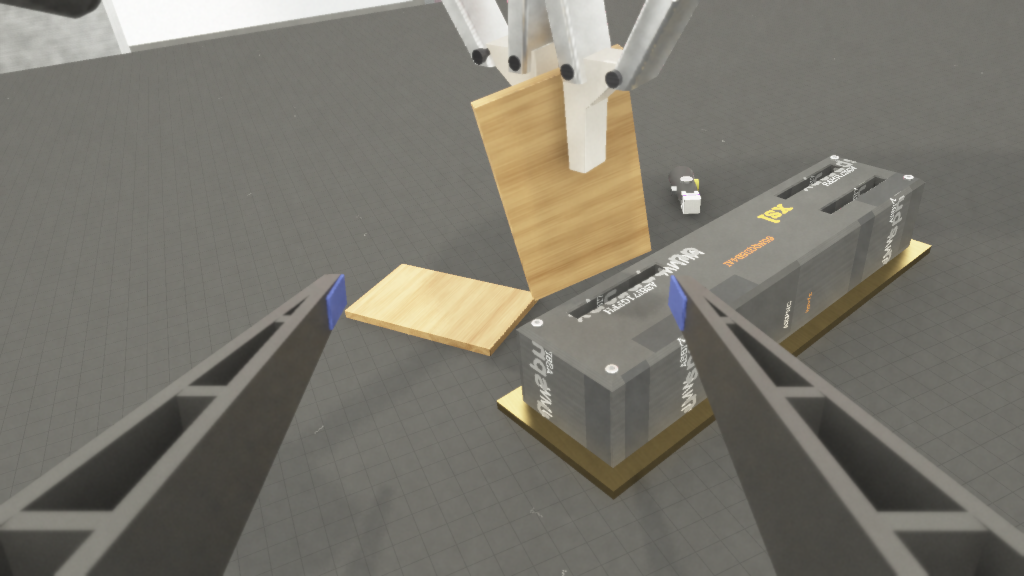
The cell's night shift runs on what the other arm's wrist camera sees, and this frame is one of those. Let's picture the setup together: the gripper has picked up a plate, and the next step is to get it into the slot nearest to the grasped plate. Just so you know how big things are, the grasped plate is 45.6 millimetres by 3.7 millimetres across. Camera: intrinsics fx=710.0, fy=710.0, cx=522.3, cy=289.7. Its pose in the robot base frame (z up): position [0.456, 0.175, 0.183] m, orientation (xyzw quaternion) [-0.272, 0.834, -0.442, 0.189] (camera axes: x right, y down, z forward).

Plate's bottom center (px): (591, 272)
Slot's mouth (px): (618, 288)
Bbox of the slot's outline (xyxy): [568, 262, 665, 317]
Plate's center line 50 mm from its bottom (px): (565, 157)
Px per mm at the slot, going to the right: 2.7
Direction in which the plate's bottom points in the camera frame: [0.22, 0.69, 0.69]
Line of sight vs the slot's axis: 57 degrees
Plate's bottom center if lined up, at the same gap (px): (618, 262)
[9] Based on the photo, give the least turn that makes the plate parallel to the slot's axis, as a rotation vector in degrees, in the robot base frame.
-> [15, 0, 0]
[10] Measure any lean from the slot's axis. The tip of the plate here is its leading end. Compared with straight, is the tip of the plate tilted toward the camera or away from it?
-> The tip is tilted 13° away from the camera.
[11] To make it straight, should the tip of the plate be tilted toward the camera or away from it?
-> The tip should be tilted 13° toward the camera.
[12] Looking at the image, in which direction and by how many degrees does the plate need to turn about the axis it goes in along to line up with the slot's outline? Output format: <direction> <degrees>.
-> counterclockwise 22
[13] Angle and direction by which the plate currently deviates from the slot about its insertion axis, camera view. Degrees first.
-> 22° clockwise
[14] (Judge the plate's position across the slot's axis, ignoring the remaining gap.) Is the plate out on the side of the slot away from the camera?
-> No
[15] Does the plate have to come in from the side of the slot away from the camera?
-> No
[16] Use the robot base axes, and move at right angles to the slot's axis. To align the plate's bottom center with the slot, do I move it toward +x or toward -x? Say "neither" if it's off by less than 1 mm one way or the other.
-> -x
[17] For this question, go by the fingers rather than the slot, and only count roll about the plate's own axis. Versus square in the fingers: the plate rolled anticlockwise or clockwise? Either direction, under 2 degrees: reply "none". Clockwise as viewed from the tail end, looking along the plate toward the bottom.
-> Clockwise
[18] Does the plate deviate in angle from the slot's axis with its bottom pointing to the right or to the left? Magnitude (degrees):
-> Right, 8 degrees
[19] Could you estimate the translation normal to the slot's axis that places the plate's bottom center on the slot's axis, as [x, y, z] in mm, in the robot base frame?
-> [-4.3, -11.2, 0.0]
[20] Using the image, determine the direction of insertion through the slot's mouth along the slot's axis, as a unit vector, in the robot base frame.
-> [0.00, 0.00, -1.00]
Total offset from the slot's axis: 12.0 mm
